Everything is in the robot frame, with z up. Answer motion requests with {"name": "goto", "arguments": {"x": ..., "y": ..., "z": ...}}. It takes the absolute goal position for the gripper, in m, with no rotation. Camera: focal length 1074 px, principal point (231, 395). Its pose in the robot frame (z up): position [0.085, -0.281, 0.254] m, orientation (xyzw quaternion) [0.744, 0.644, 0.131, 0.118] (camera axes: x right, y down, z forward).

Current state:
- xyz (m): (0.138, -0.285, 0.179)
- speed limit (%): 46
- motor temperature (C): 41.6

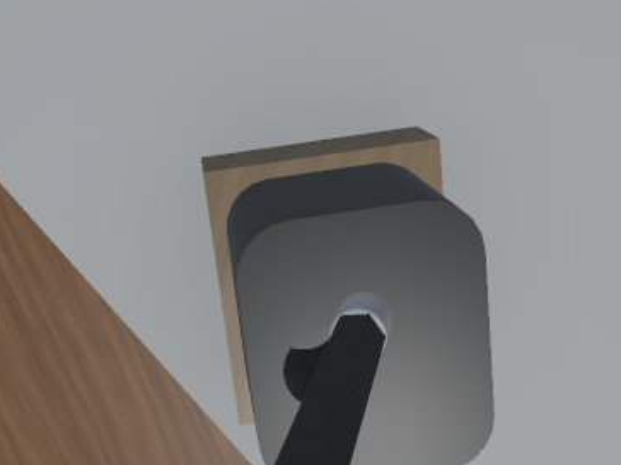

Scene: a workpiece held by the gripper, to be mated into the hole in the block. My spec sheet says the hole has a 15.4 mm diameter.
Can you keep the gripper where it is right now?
{"name": "goto", "arguments": {"x": 0.138, "y": -0.285, "z": 0.179}}
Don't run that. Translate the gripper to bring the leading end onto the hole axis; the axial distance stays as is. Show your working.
Now at (0.138, -0.285, 0.179)
Move by (0.011, -0.007, 0.000)
x: 0.138 + 0.011 = 0.149
y: -0.285 - 0.007 = -0.292
z: 0.179 + 0.000 = 0.179
So: {"name": "goto", "arguments": {"x": 0.149, "y": -0.292, "z": 0.179}}
